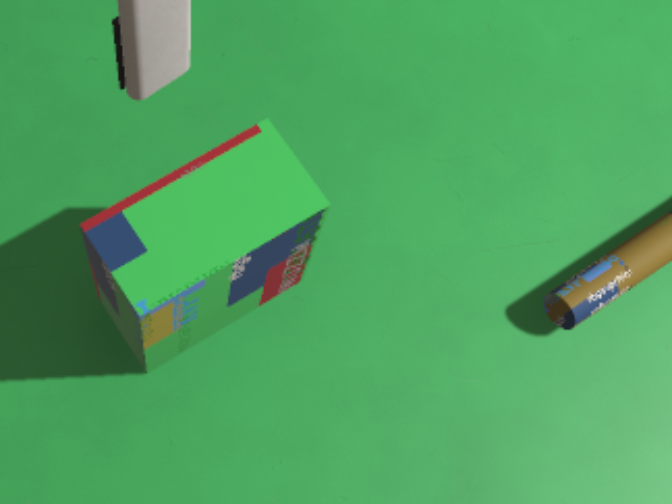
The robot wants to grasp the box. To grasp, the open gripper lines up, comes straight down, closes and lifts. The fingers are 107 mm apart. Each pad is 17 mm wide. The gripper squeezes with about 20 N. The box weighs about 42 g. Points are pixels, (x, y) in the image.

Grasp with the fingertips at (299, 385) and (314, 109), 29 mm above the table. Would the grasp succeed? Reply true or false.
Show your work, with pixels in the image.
Way in: clear.
The fingers overlap it by 35 mm from their tips.
They meet a corner or a slope.
That's too steep for friction to hold.
Answer: false
